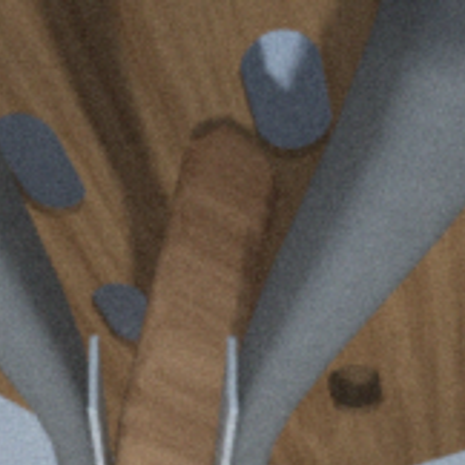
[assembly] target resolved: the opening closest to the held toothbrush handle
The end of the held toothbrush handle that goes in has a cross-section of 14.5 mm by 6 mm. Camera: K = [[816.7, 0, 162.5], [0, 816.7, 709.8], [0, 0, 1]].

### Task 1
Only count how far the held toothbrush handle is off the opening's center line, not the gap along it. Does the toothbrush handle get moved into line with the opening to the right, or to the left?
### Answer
right

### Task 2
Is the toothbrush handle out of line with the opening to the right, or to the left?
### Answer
left

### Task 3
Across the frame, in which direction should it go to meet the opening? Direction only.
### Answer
right

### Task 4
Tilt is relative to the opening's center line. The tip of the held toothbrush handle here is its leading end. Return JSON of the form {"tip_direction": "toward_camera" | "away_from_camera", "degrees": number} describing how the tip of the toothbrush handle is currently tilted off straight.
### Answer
{"tip_direction": "toward_camera", "degrees": 4}

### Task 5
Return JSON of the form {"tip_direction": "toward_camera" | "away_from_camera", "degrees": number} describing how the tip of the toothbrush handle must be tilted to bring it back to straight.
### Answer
{"tip_direction": "away_from_camera", "degrees": 4}

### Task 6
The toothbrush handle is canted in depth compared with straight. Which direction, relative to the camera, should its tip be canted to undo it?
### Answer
Away from the camera

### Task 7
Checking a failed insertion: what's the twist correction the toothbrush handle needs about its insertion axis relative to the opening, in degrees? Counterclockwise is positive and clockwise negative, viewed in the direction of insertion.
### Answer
-43°

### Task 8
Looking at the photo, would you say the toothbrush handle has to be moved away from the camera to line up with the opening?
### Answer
No

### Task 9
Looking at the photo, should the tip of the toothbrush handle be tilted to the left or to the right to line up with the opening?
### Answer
To the left.

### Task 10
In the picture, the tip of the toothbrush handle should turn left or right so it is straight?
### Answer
left

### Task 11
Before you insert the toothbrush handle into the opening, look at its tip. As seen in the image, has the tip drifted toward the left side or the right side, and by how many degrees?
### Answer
The right side, 10 degrees
